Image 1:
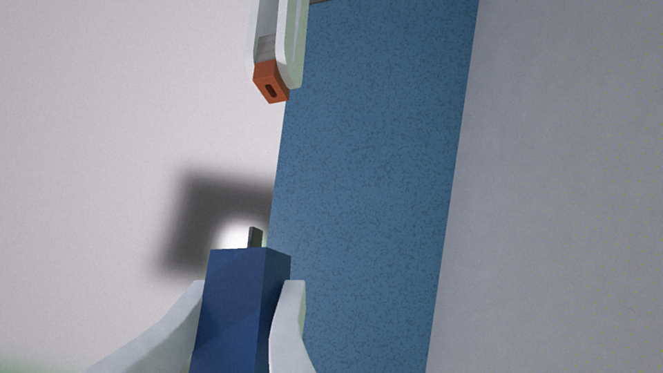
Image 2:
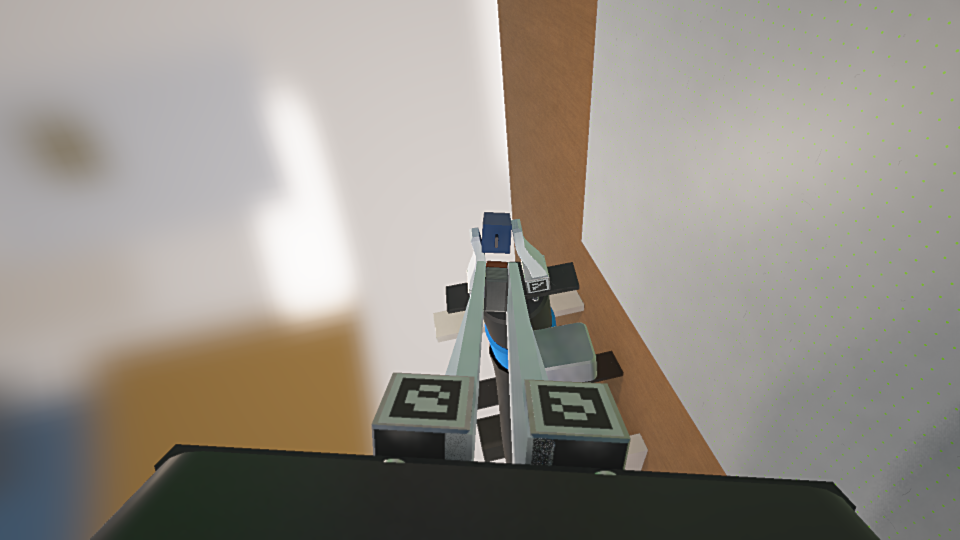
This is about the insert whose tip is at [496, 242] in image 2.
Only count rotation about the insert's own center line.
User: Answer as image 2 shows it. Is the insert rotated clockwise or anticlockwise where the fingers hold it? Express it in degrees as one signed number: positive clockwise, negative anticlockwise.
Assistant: 15
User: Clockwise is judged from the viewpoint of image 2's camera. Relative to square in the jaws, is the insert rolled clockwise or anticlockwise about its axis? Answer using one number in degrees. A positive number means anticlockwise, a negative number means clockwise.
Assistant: -15
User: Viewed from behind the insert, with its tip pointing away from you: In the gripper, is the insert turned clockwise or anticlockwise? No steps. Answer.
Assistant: Anticlockwise
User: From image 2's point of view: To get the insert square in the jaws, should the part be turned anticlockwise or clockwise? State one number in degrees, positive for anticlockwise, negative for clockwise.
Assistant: 15
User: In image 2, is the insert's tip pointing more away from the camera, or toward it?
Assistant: Toward
